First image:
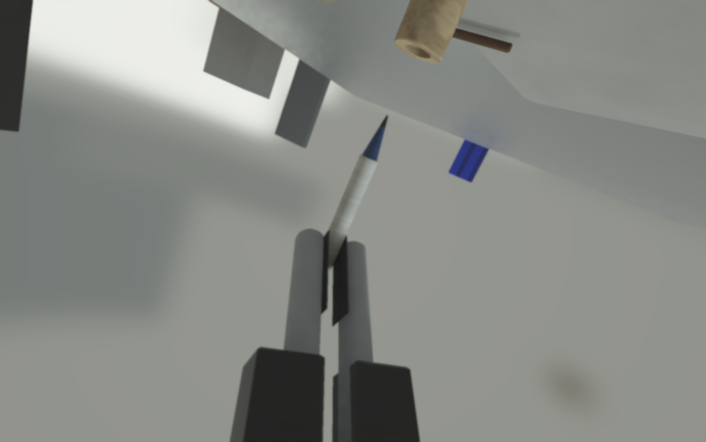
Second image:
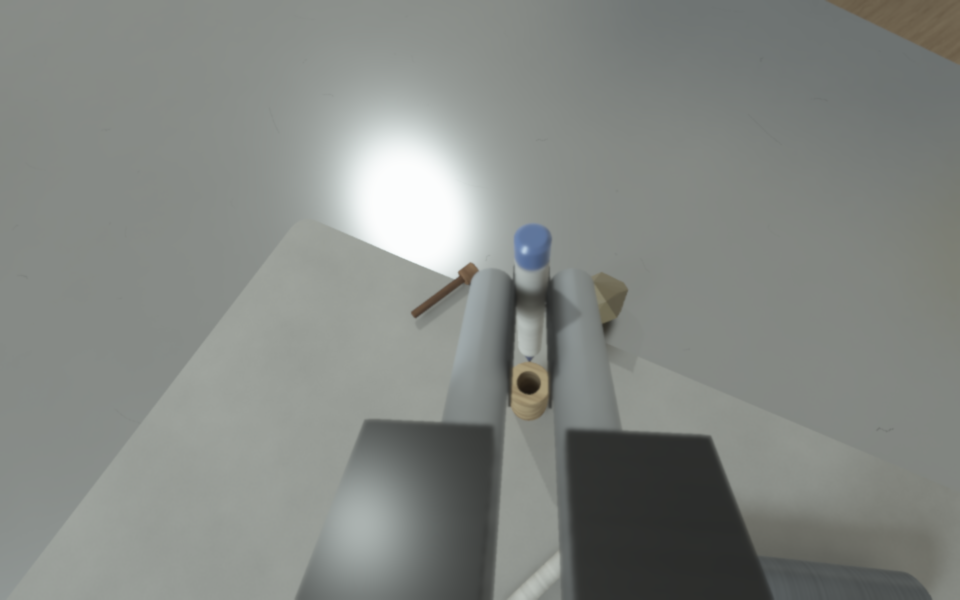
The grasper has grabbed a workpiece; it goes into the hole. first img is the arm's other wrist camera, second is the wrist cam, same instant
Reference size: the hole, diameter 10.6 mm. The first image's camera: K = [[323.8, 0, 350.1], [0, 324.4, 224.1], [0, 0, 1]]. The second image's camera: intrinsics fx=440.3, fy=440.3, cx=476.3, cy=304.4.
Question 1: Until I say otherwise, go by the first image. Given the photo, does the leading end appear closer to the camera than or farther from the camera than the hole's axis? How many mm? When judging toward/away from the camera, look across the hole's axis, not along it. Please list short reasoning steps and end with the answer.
The first image: leading end at (387, 115), hole at (417, 51)
The second image: leading end at (529, 361), hole at (528, 382)
Let g be the gap along the axis, d the offset away from the first image's camera, and s the offset to the right in the first image
s ≈ -1.1 mm
In the first image it looks 23.9 mm out along the axis: 0.97 g + 0.25 d = 23.9
In the second image it looks 8.2 mm out along the axis: 0.24 g + 0.91 d - 0.34 s = 8.2
Solving: g = 24.1 mm, d = 2.3 mm
Final answer: Farther, 2.3 mm
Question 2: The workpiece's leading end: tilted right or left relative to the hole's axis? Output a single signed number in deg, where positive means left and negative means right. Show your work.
Leading end at (387, 115)
50 mm back along its center line: (339, 227)
If it were straight, that would be at (340, 228)
The difference has a component of 1.0 px left
At about 2.31 px/mm, that's 1.0 / 2.31 = 0.4 mm
Its tail end leans asin(0.4 / 50) = 0° that way
Final answer: 0
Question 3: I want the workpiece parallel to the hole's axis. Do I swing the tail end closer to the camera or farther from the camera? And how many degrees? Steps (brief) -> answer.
Leading end at (387, 115)
50 mm back along its center line: (339, 227)
If it were straight, that would be at (340, 228)
The difference has a component of 0.4 px farther from the camera
At about 0.67 px/mm, that's 0.4 / 0.67 = 0.6 mm
Its tail end leans asin(0.6 / 50) = 1° that way, so its leading end points closer to the camera
Final answer: Closer, 1°
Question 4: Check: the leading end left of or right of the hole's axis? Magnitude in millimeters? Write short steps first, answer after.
Leading end at (387, 115), hole at (417, 51)
Gap along the axis ≈ 24.1 mm
Pushed straight in, it lands at (414, 52)
Its miss has a component of 2.9 px left
Scale that way ≈ 2.71 px/mm
Offset = 2.9 / 2.71 = 1.1 mm
Final answer: Left, 1.1 mm
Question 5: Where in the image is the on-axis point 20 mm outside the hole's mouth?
(394, 105)
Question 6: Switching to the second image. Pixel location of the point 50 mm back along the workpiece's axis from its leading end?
(530, 307)
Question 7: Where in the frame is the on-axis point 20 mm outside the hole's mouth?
(528, 370)
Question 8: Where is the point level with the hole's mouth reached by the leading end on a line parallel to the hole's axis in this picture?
(529, 377)
